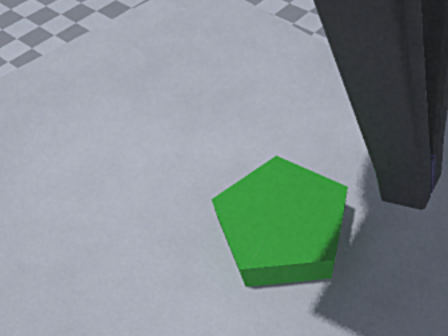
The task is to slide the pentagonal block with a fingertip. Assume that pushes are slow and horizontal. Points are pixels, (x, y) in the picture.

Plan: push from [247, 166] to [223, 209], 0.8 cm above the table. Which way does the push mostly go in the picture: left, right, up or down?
down

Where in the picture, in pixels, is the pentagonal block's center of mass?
[282, 222]

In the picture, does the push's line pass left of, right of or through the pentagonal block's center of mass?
Left of it

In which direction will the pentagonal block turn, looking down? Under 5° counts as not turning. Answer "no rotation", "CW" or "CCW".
CCW
